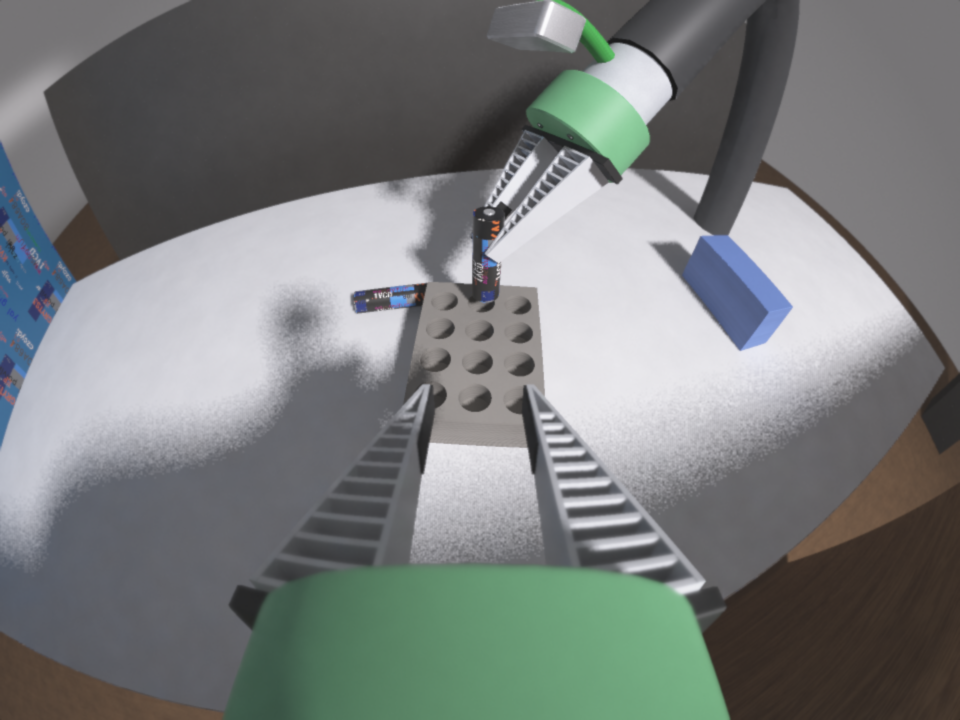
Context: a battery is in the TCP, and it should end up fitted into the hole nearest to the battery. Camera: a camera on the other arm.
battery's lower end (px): (485, 293)
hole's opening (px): (481, 302)
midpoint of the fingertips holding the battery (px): (483, 249)
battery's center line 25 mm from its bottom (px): (486, 267)
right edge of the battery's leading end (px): (499, 294)
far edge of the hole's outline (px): (481, 293)
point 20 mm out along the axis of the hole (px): (482, 283)
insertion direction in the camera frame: [-0.02, 0.60, 0.80]
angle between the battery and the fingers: 43 degrees
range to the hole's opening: 29.4 cm
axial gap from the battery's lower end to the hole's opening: 10 mm
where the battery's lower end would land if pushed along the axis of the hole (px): (485, 302)
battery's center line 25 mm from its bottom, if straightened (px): (486, 268)
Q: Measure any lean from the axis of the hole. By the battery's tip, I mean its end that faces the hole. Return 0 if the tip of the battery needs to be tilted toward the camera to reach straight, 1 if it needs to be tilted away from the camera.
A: 1
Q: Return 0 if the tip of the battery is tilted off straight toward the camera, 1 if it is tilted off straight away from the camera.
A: 0
